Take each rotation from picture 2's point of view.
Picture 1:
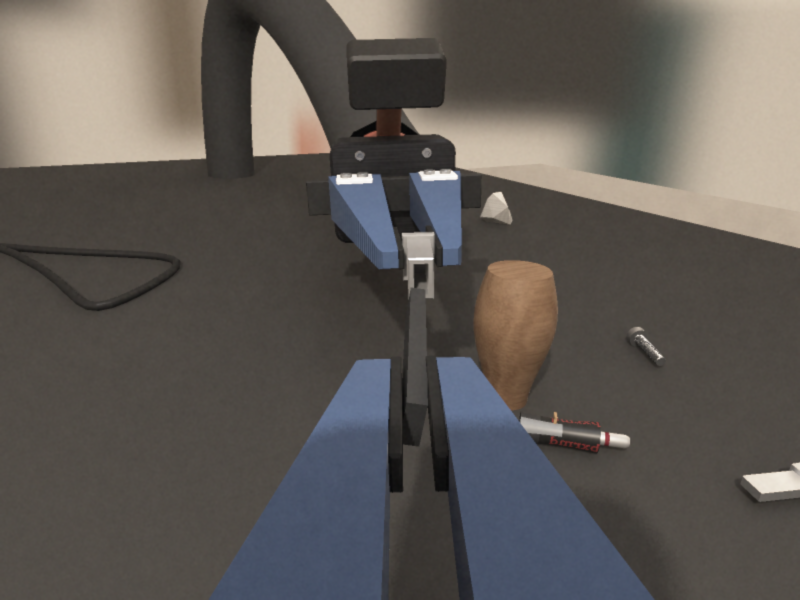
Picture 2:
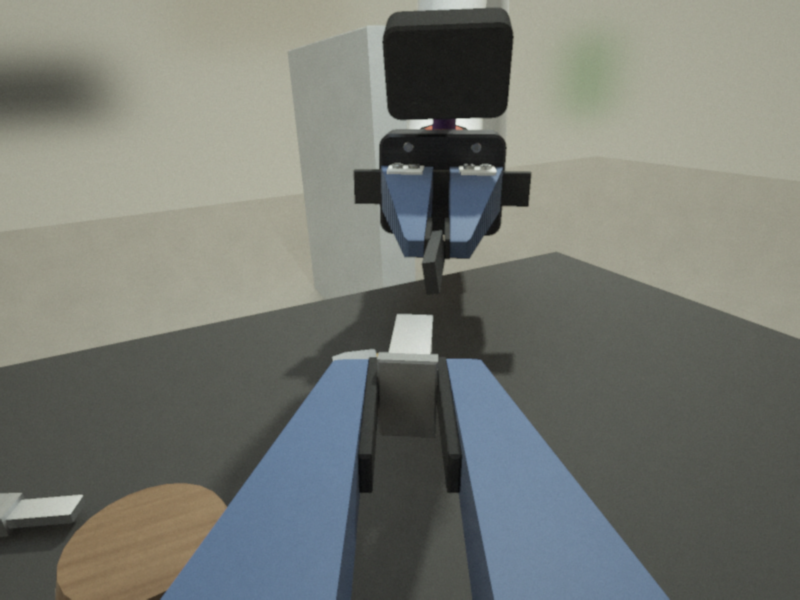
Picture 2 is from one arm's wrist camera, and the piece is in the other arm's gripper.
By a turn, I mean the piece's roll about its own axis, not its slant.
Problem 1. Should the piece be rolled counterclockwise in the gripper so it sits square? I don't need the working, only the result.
No
